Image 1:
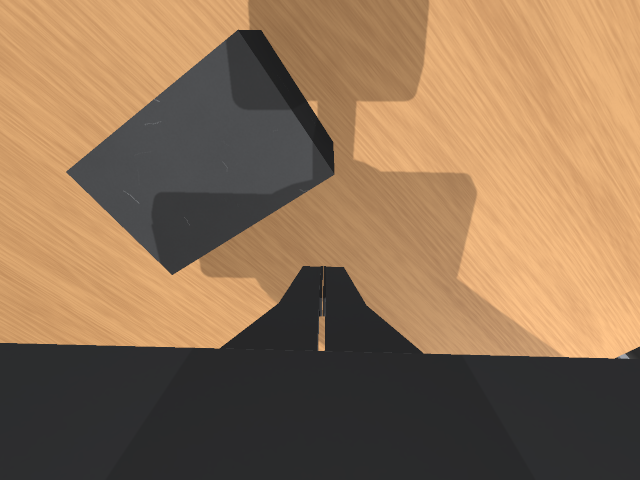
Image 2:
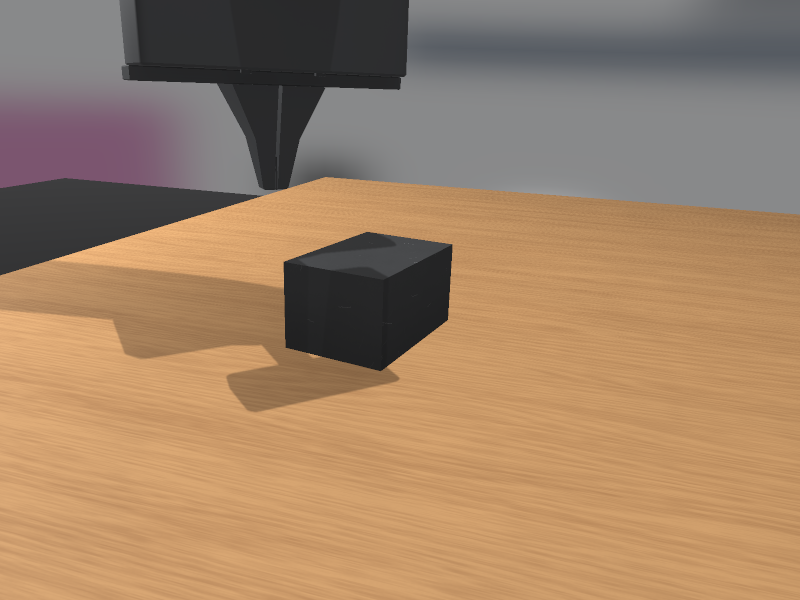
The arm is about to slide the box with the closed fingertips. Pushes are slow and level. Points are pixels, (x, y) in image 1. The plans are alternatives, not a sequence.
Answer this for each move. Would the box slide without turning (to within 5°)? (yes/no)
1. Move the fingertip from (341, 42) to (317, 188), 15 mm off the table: no
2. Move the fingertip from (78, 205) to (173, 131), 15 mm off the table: no
